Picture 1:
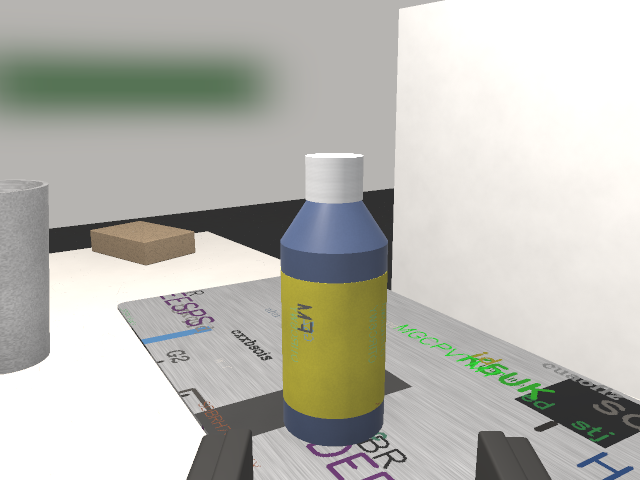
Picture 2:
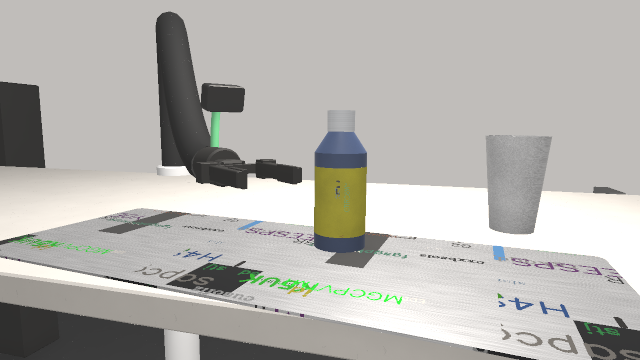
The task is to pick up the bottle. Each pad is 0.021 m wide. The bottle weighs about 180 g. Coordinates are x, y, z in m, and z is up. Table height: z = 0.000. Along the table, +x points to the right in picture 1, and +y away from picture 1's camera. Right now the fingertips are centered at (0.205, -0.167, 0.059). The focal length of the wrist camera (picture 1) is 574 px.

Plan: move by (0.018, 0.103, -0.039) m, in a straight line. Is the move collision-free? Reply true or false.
false

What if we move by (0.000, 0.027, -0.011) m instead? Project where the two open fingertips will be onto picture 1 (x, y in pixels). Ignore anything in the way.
(262, 445) and (453, 446)

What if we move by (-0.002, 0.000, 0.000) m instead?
(247, 464) and (470, 466)

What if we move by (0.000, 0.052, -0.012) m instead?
(269, 408) and (438, 410)

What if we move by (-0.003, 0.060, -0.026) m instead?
(263, 431) and (424, 432)
